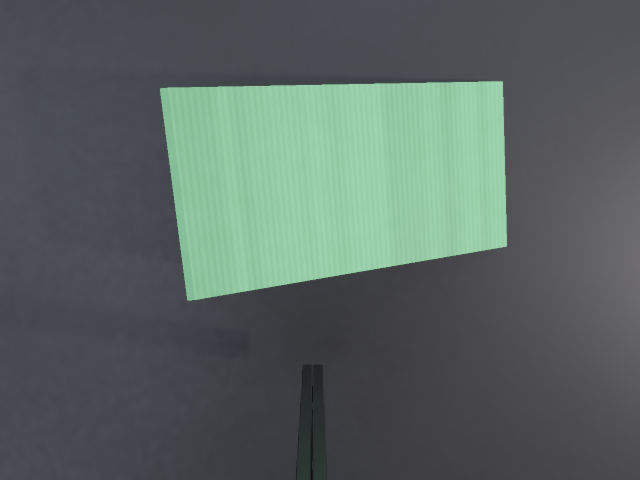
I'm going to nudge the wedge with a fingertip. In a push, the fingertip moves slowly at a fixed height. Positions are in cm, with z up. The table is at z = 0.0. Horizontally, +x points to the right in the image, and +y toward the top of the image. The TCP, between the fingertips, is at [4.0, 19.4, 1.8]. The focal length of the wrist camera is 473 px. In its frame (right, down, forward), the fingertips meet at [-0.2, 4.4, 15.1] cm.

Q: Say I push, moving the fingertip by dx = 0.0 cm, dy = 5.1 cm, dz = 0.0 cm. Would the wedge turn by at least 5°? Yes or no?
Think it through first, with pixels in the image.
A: The push goes from [312, 378] to [313, 218].
In the image, it goes mostly up.
The center of mass is at [312, 183].
The push's line passes through the center of mass.
Pushing up, through the center of mass, slides it with almost no turn.
Answer: No

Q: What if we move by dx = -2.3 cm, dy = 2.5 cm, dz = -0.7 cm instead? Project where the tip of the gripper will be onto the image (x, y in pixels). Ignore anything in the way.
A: [242, 297]

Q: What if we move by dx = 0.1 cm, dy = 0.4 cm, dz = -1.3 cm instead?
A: [316, 349]

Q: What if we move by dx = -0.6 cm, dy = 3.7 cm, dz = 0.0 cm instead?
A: [293, 263]
